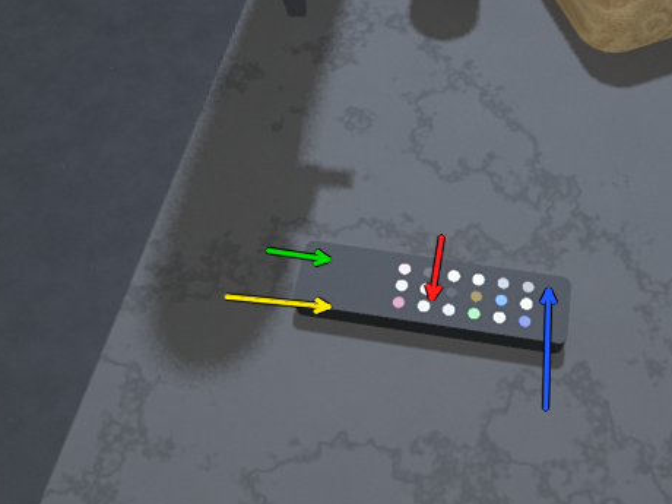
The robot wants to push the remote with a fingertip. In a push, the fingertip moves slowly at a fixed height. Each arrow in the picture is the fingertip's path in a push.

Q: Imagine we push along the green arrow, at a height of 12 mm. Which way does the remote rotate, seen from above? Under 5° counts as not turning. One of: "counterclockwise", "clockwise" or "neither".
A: neither
